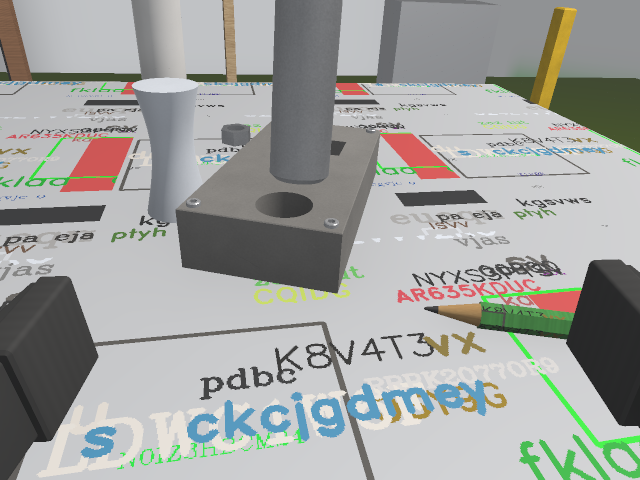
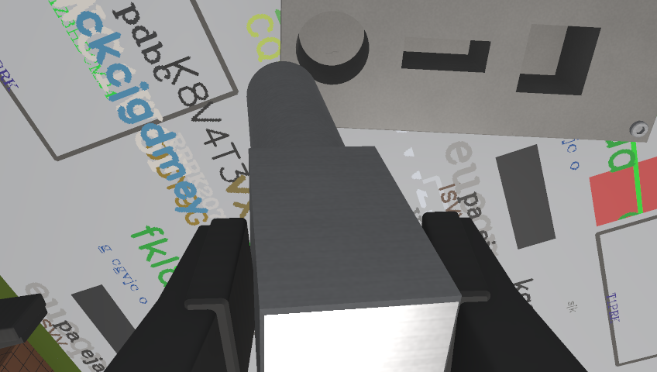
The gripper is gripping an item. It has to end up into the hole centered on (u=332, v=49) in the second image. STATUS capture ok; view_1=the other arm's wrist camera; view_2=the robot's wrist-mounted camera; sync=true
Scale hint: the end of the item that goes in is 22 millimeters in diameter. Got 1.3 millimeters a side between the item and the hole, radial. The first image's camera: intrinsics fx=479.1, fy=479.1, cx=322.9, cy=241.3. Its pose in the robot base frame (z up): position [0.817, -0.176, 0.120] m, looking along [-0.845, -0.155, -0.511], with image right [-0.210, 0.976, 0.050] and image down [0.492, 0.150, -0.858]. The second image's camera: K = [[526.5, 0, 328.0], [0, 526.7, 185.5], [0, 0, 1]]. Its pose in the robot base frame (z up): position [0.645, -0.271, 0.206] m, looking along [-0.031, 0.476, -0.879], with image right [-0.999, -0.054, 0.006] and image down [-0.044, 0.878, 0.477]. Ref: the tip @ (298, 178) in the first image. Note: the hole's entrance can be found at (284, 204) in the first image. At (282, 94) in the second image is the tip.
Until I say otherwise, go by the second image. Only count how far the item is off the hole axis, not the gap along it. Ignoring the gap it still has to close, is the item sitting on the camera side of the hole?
No
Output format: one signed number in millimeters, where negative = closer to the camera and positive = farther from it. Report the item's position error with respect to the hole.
10.9
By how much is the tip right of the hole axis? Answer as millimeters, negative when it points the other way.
-14.8
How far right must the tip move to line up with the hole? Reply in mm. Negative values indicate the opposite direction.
14.8
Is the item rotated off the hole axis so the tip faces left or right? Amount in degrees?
9° left
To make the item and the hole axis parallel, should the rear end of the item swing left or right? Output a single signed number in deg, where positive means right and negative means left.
-9
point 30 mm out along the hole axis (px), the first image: (284, 135)
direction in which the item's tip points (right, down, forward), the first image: [-0.07, 0.92, 0.37]
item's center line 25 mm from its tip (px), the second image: (289, 124)
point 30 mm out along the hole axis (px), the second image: (333, 75)
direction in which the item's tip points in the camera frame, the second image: [-0.16, -0.47, 0.87]
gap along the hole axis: 19.8 mm
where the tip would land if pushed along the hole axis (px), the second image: (286, 75)
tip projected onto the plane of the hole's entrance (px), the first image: (297, 224)
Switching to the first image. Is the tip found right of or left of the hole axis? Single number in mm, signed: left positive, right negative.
-5.7
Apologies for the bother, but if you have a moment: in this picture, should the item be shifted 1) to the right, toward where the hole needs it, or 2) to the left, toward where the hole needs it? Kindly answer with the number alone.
2
